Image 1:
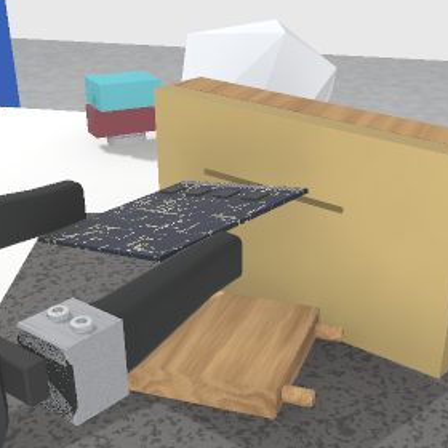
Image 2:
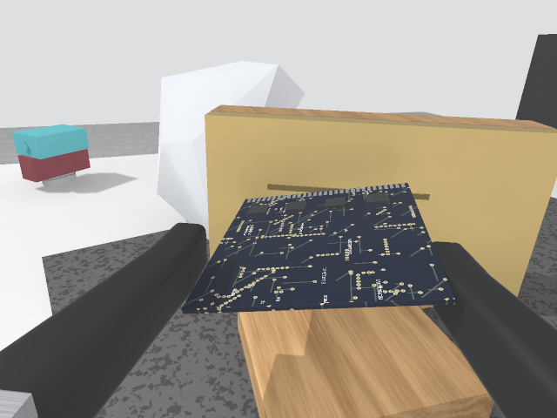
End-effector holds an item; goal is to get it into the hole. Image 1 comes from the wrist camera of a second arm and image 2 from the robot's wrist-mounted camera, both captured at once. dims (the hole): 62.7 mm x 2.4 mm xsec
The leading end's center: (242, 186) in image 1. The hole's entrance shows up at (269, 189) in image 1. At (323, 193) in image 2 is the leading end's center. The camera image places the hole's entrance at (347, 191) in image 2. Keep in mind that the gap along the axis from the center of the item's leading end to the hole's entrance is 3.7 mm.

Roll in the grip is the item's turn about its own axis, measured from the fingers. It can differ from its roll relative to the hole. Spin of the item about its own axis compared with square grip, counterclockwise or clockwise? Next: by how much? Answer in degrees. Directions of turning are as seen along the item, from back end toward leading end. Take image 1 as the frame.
Counterclockwise, 12°
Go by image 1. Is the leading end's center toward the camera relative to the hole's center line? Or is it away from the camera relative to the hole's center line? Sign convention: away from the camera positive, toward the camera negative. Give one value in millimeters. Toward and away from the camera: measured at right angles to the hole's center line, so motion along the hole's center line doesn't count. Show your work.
Image 1: leading end at (242, 186), hole at (269, 189)
Image 2: leading end at (323, 193), hole at (347, 191)
Let g be the gap along the axis, d the offset away from image 1's camera, and s the offset downward in image 1
s ≈ -4.9 mm
In image 1 it looks 8.4 mm out along the axis: 0.66 g + 0.75 d + 0.01 s = 8.4
In image 2 it looks -8.9 mm across the axis (right is positive): -0.97 d + 0.23 s = -8.9
Solving: g = 3.7 mm, d = 8.0 mm
=> 8.0
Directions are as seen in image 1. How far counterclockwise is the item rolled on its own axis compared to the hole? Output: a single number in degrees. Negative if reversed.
12
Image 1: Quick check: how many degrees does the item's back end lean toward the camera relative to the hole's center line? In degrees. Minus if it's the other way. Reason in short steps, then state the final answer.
Leading end at (242, 186)
50 mm back along its center line: (137, 230)
If it were straight, that would be at (143, 226)
The difference has a component of 7.5 px away from the camera
At about 1.99 px/mm, that's 7.5 / 1.99 = 3.8 mm
Its back end leans asin(3.8 / 50) = 4° that way, so its leading end points toward the camera
=> -4
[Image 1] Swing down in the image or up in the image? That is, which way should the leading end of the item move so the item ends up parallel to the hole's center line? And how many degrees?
0°
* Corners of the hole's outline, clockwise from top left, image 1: (204, 167), (342, 207), (342, 213), (204, 174)
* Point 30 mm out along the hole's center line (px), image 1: (214, 213)
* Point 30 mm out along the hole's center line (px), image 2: (354, 223)
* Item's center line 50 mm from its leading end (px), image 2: (313, 264)
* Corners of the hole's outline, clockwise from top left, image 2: (268, 183), (429, 194), (428, 200), (267, 189)
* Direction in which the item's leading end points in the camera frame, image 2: [0.15, -0.42, 0.90]
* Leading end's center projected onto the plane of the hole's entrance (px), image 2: (323, 189)
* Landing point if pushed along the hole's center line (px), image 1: (248, 183)
